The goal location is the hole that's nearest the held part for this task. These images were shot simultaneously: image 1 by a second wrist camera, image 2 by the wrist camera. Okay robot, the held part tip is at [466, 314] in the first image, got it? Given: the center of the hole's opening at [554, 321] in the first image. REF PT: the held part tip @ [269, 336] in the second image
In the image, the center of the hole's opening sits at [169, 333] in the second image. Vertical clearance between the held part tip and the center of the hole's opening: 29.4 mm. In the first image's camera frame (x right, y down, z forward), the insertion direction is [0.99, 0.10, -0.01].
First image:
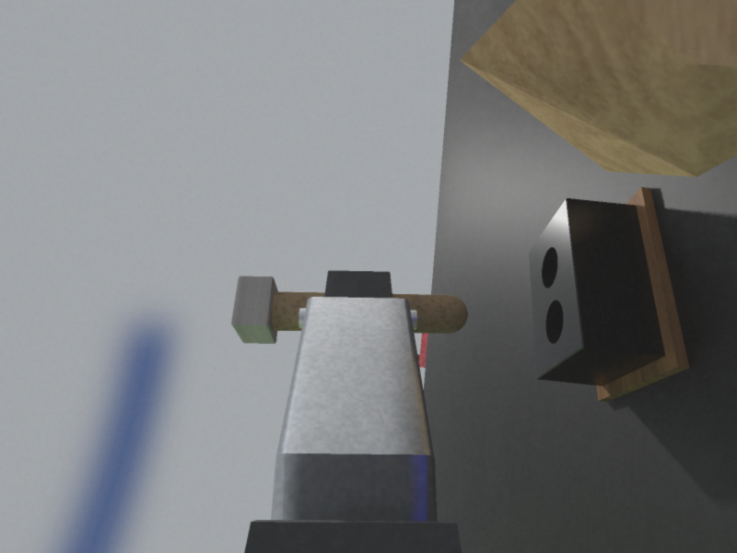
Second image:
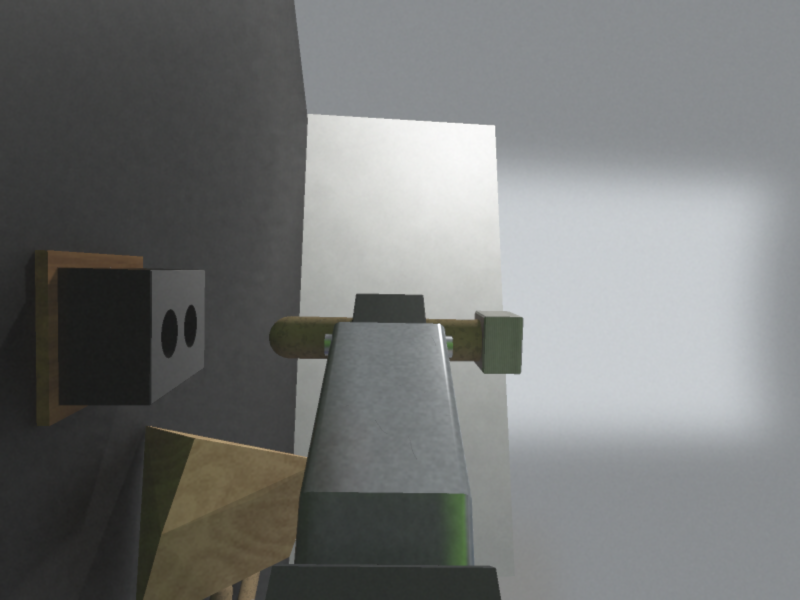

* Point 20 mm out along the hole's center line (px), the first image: [494, 315]
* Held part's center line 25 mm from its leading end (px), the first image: [392, 313]
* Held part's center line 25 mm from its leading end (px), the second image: [351, 338]
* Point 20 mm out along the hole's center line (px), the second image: [238, 334]
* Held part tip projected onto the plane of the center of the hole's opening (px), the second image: [168, 335]
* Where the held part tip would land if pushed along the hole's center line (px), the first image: [554, 323]

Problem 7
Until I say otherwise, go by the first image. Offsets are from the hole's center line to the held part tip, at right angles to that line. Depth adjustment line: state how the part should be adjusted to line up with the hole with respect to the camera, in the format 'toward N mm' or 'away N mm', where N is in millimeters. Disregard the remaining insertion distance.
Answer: away 0.7 mm

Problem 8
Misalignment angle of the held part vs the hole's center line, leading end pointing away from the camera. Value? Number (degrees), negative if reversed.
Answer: 2

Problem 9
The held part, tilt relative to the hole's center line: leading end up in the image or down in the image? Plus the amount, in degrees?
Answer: 5° up
